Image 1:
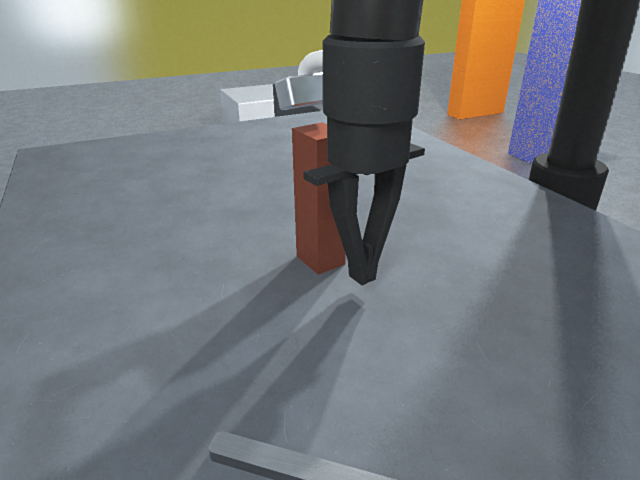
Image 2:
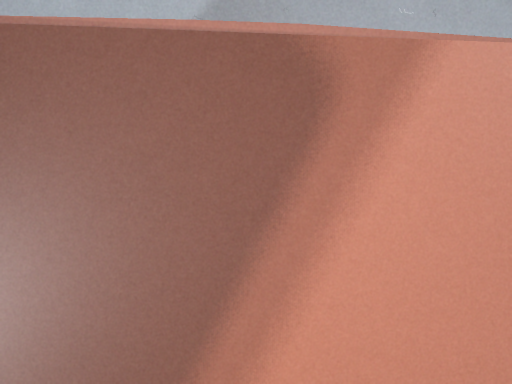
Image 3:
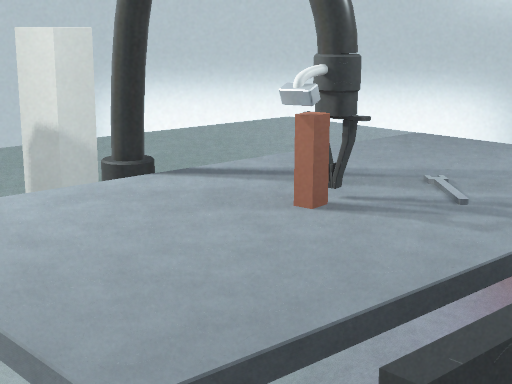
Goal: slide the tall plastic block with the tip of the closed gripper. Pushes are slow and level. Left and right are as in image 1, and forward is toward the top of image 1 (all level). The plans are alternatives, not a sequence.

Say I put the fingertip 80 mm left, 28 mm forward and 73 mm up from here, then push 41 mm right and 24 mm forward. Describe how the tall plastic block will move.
It starts to tip over.

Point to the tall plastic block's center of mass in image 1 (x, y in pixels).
[320, 200]

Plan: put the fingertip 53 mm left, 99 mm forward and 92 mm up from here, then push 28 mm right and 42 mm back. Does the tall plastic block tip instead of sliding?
Yes
